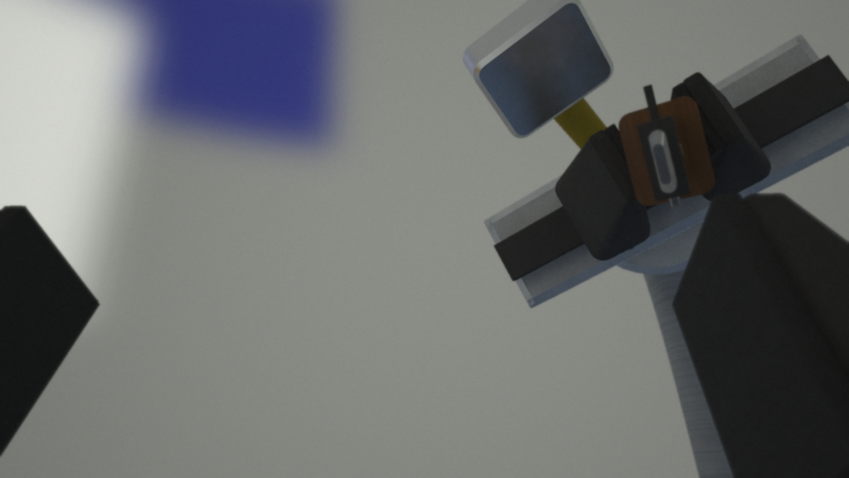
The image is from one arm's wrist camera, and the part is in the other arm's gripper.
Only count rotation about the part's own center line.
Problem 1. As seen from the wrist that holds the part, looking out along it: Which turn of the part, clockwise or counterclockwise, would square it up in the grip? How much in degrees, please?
clockwise, 16 deg
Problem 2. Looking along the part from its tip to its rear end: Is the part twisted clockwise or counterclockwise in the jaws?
clockwise
